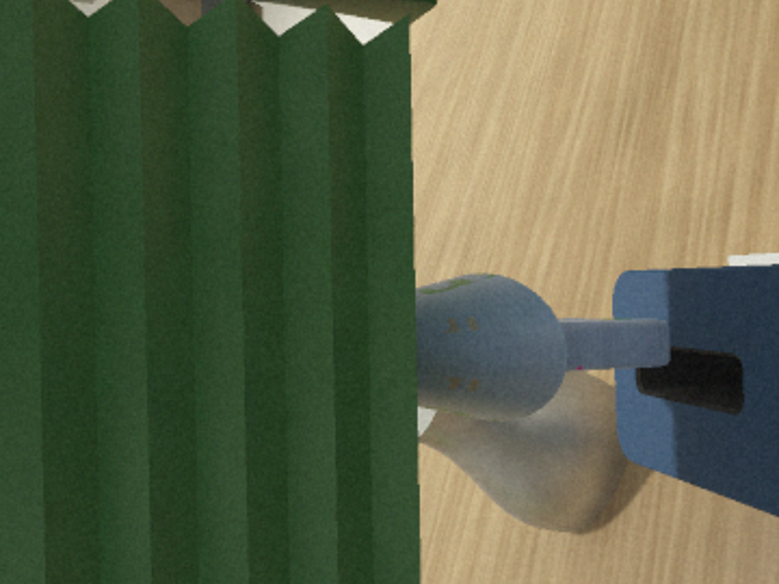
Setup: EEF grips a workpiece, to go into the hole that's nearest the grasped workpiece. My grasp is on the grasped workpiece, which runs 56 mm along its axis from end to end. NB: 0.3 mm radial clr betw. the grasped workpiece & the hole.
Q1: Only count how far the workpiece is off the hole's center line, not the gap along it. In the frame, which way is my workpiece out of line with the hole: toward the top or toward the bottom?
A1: top

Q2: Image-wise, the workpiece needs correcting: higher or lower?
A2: Lower

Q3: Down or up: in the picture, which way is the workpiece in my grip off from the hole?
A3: up

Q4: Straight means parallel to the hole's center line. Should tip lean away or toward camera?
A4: toward

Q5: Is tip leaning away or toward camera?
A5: away

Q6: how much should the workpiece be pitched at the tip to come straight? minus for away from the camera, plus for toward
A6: +2°

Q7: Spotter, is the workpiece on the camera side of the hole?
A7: No
